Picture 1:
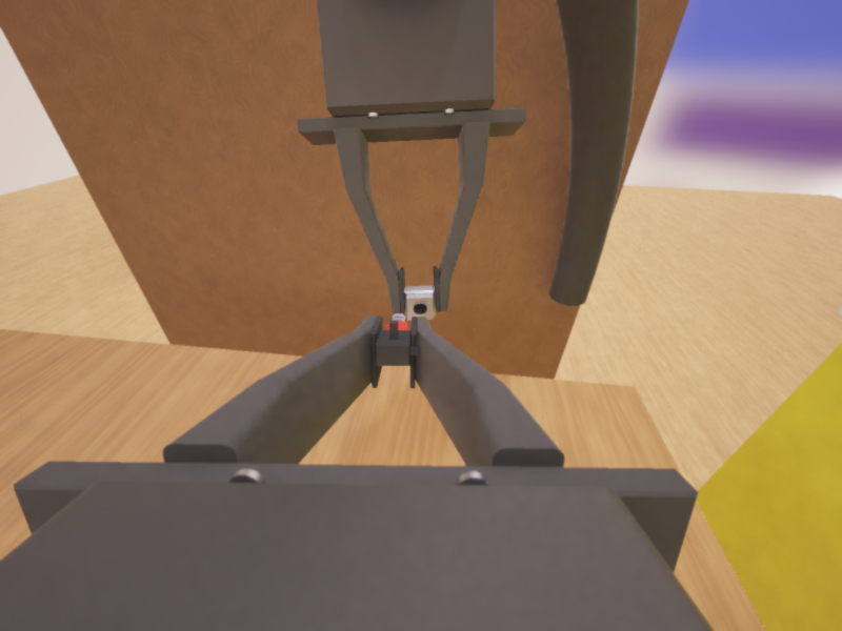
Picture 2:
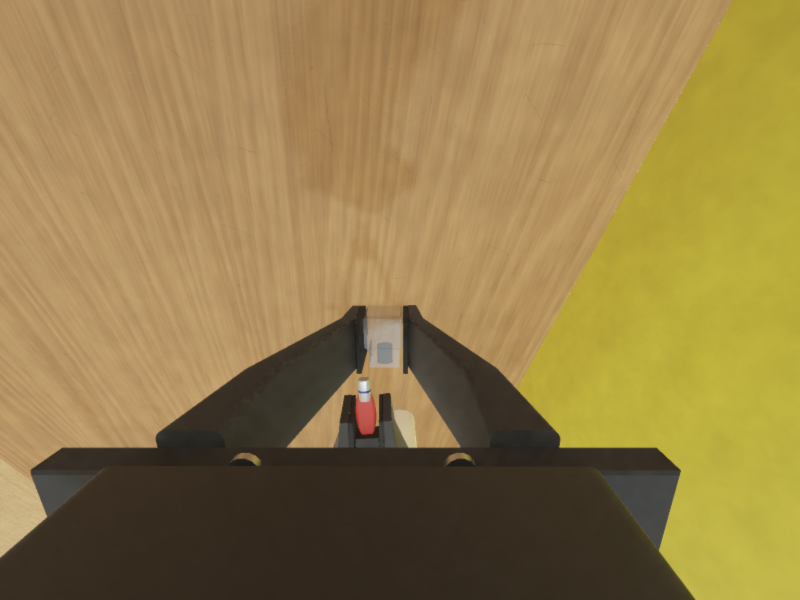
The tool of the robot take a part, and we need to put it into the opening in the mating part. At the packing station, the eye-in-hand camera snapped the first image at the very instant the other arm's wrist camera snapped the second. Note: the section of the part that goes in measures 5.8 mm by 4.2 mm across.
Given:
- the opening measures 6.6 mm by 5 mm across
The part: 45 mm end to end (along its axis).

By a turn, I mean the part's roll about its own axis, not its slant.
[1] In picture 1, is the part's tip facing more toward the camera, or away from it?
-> away
